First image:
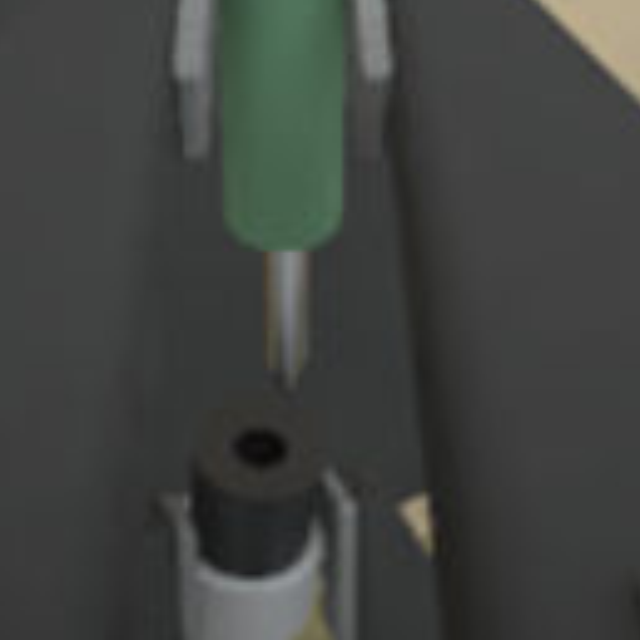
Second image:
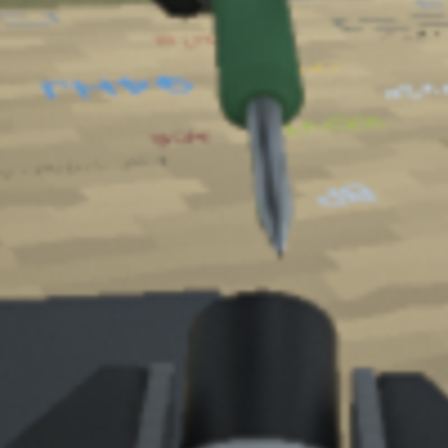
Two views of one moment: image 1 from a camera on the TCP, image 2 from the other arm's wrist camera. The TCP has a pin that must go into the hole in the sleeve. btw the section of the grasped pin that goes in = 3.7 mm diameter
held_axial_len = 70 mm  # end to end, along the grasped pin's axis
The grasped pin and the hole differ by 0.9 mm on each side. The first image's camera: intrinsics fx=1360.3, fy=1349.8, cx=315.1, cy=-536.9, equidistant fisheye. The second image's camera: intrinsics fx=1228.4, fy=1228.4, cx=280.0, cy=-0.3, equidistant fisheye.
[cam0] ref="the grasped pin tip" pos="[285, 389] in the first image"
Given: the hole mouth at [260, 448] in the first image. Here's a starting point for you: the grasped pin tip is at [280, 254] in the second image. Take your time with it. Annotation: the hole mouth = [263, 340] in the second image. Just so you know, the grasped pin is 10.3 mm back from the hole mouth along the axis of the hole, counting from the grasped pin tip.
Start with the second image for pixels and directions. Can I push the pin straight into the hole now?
No. Tilt the pin's rear end 5 degrees right, pivoting on its tip. Shift the pin 1.4 mm left. Then guide it straight in.
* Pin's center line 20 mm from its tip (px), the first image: [283, 249]
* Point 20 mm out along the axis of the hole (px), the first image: [277, 325]
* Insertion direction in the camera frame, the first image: [-0.10, 0.97, 0.21]
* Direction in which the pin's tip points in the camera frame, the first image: [-0.01, 0.98, 0.21]
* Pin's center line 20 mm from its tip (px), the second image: [264, 124]
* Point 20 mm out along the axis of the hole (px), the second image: [266, 188]
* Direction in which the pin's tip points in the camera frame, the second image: [0.08, 0.53, -0.84]
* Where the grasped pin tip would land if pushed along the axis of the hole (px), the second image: [279, 337]
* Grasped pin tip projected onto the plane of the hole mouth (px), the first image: [275, 449]
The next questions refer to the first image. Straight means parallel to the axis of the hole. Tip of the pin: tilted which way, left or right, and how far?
5° to the right
